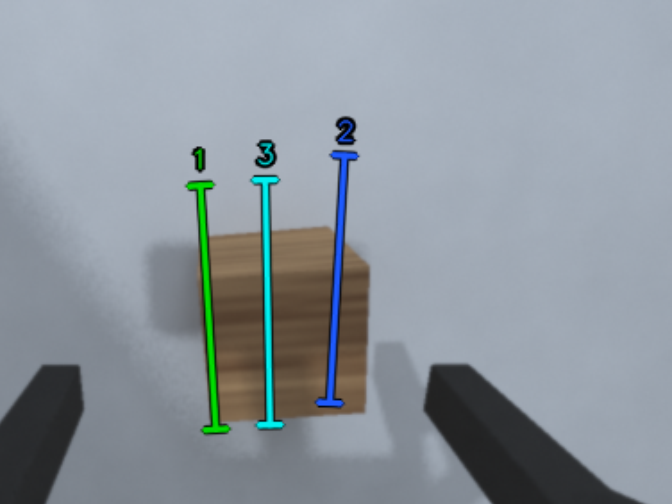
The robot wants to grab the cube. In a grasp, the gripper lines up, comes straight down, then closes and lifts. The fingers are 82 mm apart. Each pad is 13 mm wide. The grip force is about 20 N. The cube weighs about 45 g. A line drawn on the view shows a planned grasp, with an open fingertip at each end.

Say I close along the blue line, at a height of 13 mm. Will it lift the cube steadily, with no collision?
Yes
